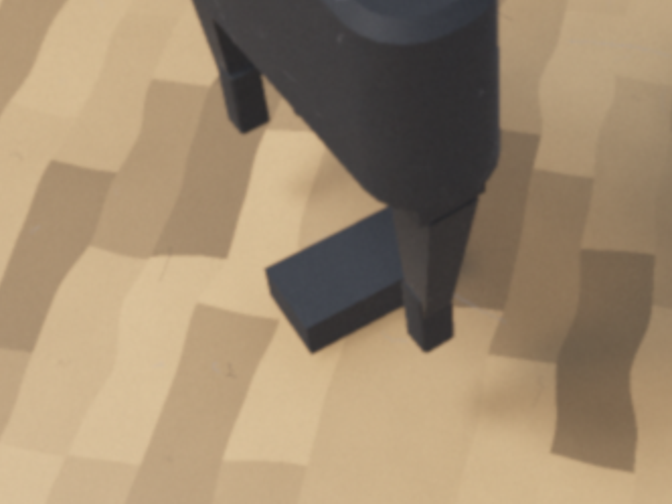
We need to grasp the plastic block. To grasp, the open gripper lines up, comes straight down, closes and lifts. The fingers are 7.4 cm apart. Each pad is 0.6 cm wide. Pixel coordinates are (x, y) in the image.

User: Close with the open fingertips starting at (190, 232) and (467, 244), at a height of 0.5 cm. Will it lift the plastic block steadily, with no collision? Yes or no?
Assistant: No
